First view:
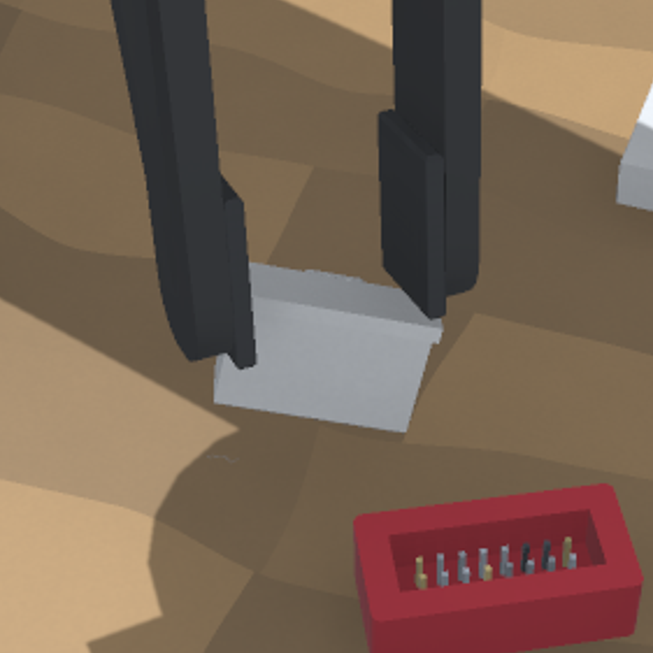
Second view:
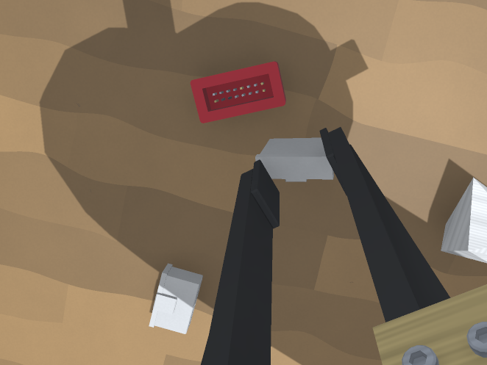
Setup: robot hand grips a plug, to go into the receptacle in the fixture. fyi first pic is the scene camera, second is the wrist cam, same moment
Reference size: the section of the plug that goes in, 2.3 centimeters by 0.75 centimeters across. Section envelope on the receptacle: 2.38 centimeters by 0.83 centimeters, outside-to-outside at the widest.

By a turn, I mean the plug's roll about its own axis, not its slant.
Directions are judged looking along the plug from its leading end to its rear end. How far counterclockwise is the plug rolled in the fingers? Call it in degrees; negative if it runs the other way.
20.6
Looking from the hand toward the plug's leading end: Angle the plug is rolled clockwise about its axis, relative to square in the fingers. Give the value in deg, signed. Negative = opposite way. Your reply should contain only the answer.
20.6
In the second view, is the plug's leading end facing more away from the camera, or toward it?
Away
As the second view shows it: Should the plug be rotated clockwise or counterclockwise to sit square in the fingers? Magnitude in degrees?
Counterclockwise, 20.6 deg
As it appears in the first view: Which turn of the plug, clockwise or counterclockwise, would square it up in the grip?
Counterclockwise
